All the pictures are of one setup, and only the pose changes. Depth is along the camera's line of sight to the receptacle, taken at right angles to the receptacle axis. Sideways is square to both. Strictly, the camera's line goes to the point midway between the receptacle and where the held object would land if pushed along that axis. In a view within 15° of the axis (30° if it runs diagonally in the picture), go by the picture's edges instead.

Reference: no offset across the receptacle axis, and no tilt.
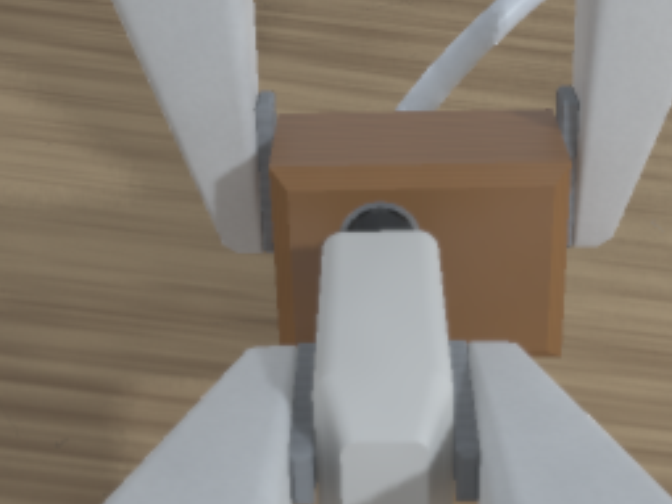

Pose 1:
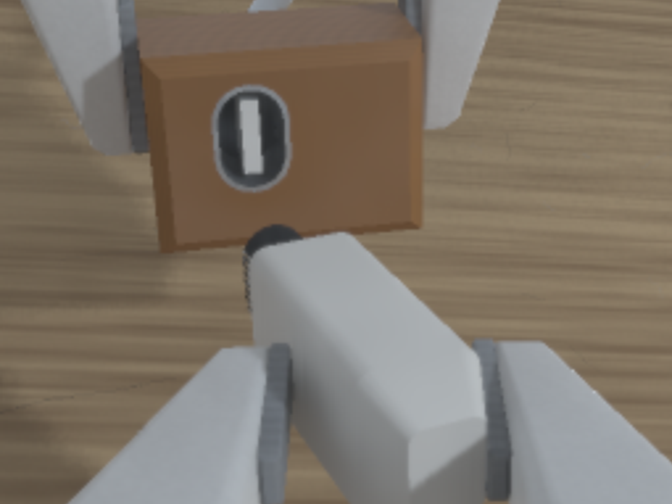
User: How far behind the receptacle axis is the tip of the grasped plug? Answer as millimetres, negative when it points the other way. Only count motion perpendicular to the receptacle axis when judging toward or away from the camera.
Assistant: 9.5
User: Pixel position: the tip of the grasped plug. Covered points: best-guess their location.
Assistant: (274, 271)

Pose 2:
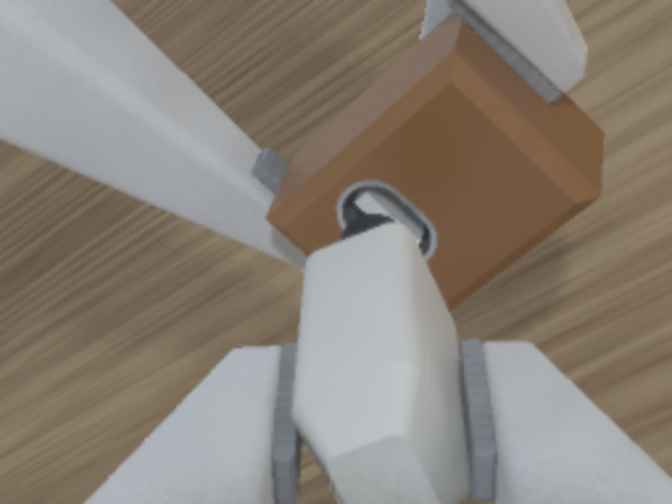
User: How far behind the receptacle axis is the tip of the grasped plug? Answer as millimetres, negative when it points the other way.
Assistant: -3.6
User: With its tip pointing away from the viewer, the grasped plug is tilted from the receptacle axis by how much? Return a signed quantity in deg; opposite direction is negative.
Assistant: 8
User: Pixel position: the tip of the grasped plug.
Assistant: (380, 257)

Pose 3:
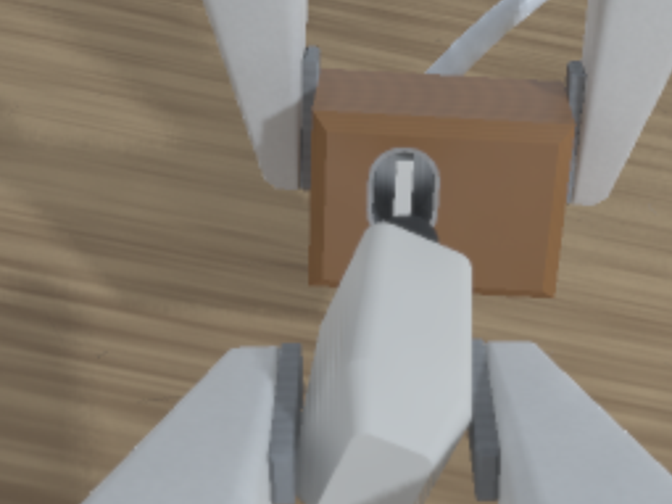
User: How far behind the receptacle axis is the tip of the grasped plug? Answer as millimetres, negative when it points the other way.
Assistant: -2.5
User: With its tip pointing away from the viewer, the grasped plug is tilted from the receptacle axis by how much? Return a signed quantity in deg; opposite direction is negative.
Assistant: 0
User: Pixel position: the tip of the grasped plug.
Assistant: (399, 258)

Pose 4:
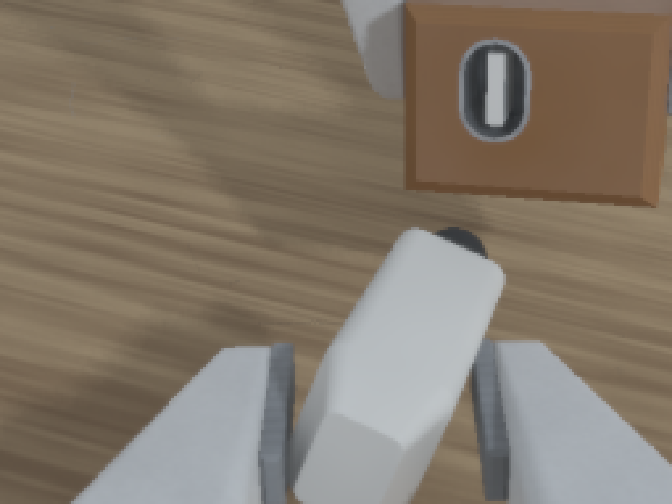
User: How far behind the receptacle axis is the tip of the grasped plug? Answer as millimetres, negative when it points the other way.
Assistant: 12.9
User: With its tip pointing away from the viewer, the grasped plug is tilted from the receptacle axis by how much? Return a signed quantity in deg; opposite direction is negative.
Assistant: 0
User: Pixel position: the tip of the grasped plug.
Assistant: (448, 272)

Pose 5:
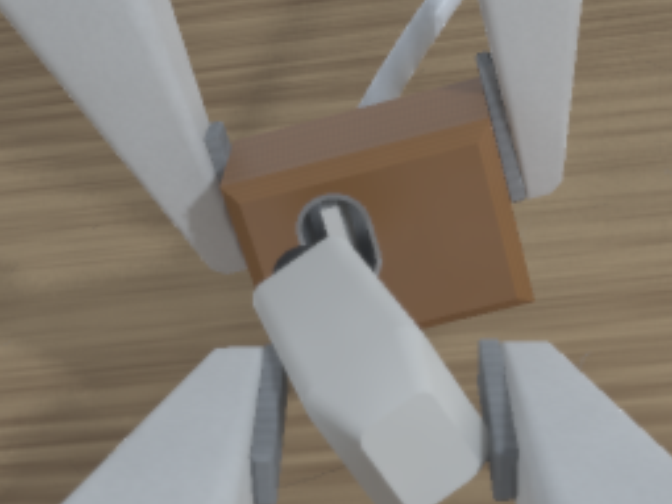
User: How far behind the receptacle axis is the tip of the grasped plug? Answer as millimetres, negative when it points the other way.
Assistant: 0.3
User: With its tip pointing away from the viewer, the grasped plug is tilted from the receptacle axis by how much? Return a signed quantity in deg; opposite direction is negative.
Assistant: 8
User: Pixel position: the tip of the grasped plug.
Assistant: (313, 289)

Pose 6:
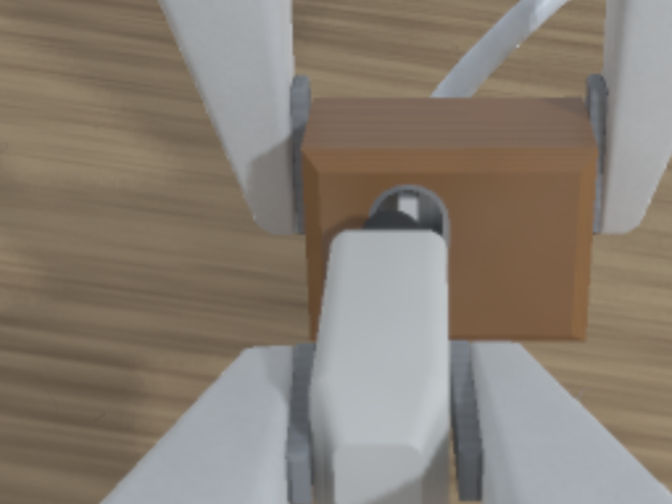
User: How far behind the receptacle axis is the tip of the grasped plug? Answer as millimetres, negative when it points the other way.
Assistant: 0.3
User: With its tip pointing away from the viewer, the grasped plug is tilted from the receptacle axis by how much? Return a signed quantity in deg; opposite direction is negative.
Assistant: -1
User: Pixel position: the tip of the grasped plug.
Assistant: (391, 255)

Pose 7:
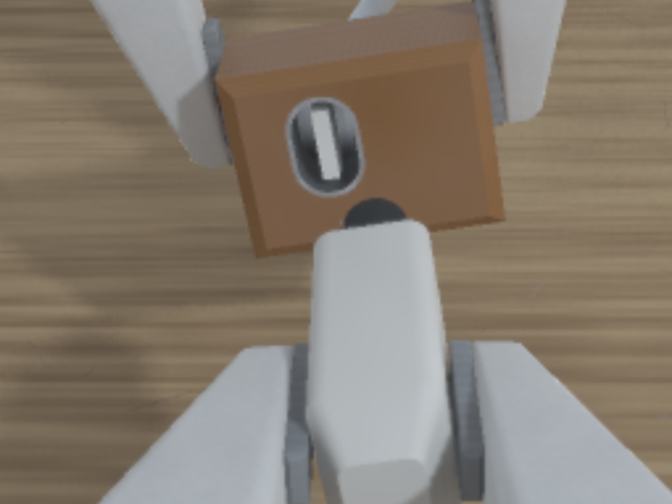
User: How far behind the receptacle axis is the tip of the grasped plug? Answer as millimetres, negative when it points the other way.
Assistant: 2.3
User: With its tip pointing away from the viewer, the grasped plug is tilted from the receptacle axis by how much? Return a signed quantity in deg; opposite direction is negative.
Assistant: -5
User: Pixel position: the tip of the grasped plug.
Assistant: (379, 242)
